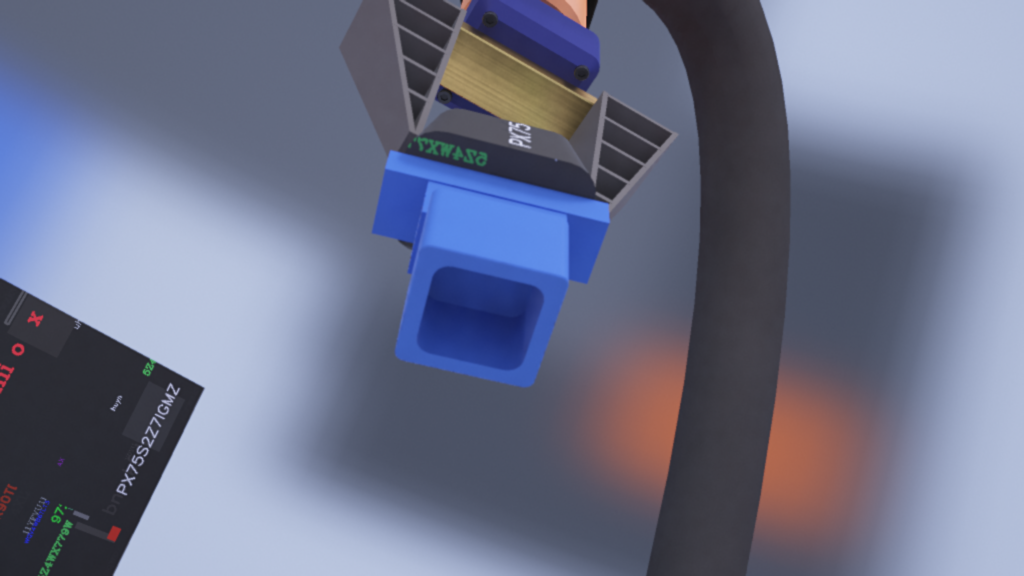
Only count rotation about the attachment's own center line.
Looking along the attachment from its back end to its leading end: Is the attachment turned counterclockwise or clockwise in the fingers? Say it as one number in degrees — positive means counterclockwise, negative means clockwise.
-16
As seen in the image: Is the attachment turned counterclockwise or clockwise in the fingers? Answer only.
Counterclockwise
